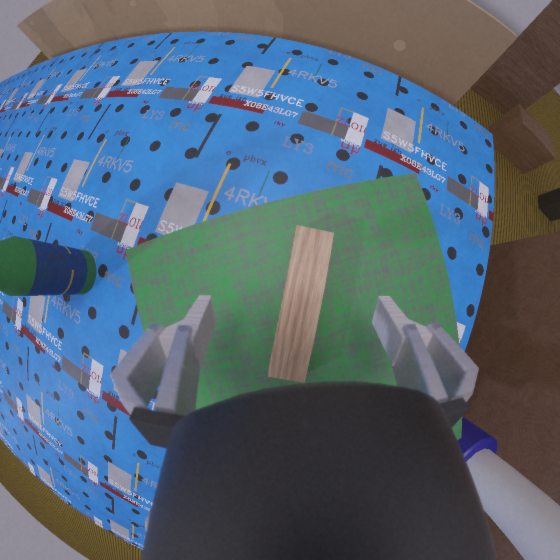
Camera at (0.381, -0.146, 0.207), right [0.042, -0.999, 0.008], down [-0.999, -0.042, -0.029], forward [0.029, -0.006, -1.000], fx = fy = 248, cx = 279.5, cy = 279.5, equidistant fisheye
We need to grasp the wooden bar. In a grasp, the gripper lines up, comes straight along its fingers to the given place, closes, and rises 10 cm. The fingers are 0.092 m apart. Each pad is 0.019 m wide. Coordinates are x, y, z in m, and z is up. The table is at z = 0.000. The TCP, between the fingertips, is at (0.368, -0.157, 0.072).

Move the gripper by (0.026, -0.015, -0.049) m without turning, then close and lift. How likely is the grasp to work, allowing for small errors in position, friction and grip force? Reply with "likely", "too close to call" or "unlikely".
too close to call

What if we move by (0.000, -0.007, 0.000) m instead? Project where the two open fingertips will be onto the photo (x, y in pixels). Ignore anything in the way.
(225, 310) and (385, 310)

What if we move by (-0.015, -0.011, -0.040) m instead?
(242, 326) and (367, 325)

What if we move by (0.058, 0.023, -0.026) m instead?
(196, 220) and (329, 219)

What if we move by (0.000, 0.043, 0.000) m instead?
(147, 304) and (302, 308)

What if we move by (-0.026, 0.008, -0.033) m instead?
(213, 341) and (344, 341)

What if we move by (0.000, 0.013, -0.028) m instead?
(205, 305) and (341, 306)

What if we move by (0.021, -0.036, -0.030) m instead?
(278, 277) and (404, 278)

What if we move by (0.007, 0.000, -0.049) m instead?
(230, 294) and (351, 295)
